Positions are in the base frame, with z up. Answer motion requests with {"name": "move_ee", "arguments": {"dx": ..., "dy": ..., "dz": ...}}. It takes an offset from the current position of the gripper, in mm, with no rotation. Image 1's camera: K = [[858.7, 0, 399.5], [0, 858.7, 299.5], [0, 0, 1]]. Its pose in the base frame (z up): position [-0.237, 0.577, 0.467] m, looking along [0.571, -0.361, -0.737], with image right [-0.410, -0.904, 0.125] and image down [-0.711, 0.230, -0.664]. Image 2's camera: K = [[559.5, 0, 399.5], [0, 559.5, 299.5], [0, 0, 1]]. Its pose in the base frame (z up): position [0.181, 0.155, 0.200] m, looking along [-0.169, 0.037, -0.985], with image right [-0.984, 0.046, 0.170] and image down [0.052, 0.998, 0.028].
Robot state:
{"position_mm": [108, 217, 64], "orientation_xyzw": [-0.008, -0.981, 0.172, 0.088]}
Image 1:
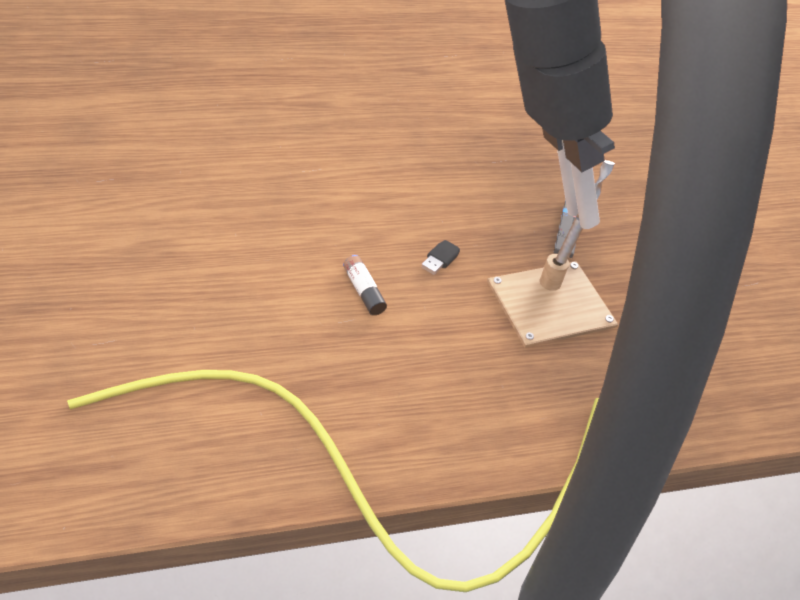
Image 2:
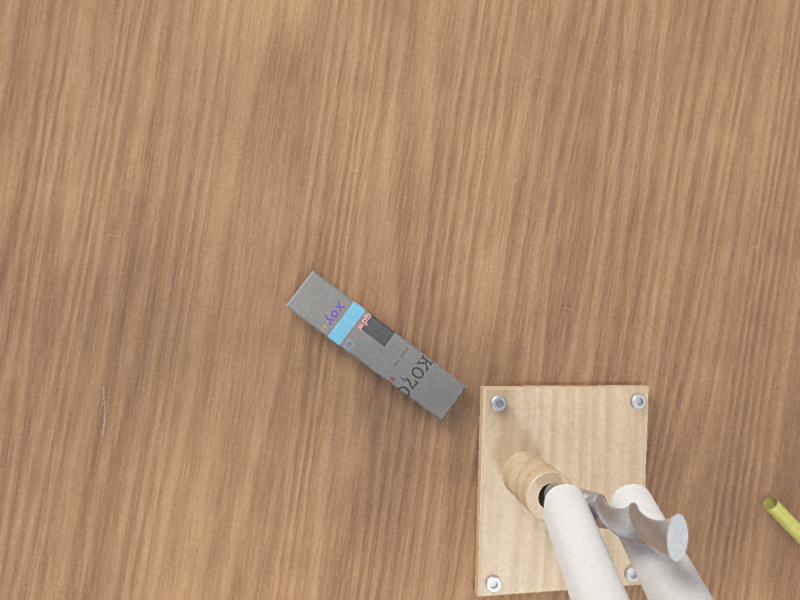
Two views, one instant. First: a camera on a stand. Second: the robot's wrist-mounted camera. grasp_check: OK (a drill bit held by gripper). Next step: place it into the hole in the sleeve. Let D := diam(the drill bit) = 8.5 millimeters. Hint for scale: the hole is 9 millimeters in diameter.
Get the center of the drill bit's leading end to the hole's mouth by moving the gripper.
{"name": "move_ee", "arguments": {"dx": 1, "dy": 1, "dz": -1}}
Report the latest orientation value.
[-0.008, -0.981, 0.172, 0.088]
